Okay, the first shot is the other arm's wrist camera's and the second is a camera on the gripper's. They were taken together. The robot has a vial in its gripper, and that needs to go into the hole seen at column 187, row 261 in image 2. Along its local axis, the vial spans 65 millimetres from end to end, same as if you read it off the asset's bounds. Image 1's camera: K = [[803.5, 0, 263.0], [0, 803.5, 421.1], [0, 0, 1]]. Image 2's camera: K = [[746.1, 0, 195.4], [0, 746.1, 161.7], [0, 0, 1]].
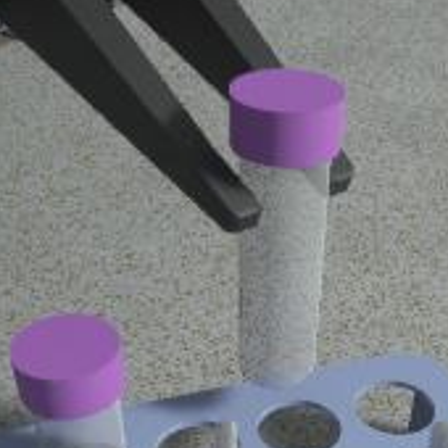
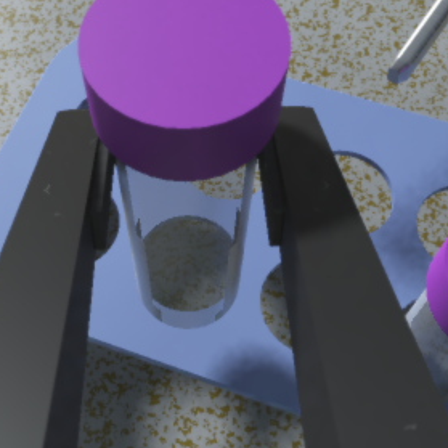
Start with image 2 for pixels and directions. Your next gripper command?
Move the vial 9.2 mm further from the camera. Then slide it straight in.

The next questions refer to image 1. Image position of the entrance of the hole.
(299,427)

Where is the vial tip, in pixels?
(276,367)

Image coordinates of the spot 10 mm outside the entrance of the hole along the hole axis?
(301,396)

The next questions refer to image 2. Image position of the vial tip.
(188,281)

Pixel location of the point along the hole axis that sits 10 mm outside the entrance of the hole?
(187,240)

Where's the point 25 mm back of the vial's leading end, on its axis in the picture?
(187,218)

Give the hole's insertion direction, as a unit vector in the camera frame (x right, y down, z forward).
[0.00, 0.51, 0.86]

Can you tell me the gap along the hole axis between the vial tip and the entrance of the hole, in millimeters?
12.8 mm

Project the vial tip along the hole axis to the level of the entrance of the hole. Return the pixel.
(188,306)

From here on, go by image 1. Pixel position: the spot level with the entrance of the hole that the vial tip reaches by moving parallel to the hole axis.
(274,407)
